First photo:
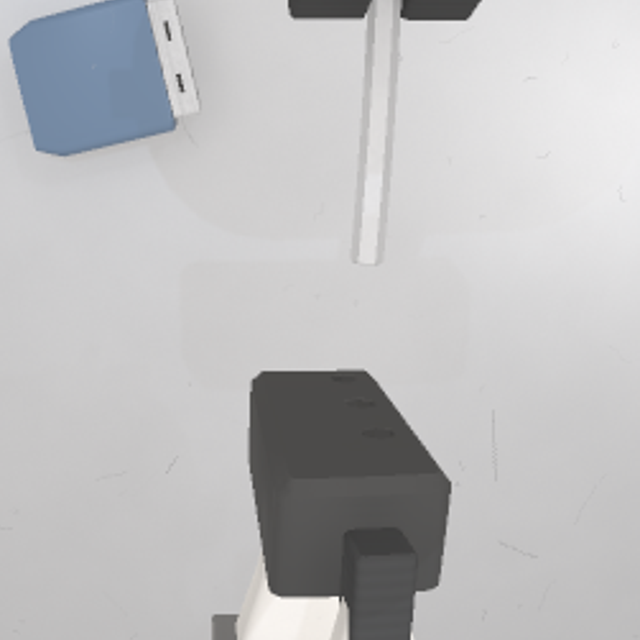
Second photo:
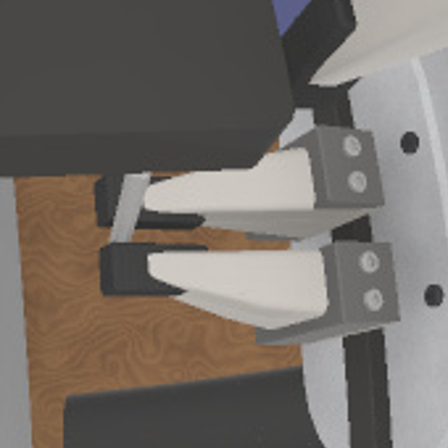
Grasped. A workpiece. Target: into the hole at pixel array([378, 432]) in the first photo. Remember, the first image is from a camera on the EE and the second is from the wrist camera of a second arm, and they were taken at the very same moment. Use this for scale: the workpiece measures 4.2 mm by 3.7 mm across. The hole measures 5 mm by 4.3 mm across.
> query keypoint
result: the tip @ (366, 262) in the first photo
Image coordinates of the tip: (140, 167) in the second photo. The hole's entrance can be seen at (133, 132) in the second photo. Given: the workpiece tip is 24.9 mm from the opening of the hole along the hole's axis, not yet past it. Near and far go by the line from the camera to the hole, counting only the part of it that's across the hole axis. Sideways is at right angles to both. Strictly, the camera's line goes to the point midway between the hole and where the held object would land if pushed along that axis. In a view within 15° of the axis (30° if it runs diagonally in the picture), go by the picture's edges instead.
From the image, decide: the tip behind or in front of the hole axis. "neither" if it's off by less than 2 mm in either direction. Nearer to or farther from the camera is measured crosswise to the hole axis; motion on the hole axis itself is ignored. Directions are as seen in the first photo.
In front
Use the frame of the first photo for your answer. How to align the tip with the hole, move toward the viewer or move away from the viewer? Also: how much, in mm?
6.1 mm away
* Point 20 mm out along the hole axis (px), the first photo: (386, 292)
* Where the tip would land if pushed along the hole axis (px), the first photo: (356, 447)
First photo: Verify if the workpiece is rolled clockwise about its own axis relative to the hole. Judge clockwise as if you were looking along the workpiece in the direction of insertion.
No
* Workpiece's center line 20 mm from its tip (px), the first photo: (379, 104)
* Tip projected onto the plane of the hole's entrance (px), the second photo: (168, 104)
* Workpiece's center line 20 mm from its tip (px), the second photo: (128, 209)
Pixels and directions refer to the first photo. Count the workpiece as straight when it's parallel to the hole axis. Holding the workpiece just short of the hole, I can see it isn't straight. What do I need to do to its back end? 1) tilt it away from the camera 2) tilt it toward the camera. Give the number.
1
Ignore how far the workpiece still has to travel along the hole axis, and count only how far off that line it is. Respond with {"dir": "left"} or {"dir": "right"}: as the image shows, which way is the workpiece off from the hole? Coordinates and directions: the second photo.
{"dir": "right"}
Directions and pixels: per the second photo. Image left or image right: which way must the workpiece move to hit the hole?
Image left
